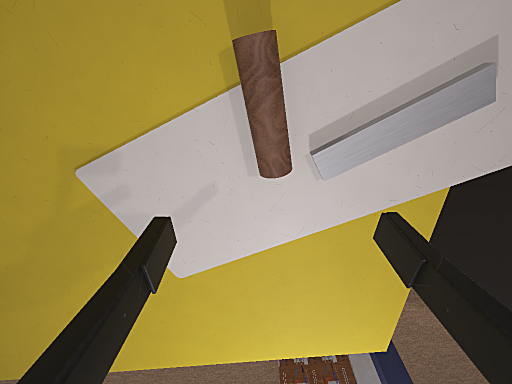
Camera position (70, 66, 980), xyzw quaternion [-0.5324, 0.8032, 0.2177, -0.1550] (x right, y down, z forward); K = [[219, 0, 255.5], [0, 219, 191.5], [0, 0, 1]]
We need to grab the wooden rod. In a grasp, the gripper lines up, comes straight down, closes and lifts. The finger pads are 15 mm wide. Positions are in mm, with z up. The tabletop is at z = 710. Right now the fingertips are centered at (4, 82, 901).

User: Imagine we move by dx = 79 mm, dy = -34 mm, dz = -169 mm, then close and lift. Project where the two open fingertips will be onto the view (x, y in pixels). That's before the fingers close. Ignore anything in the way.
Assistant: (212, 37) and (314, 36)

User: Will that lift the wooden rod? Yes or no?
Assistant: Yes
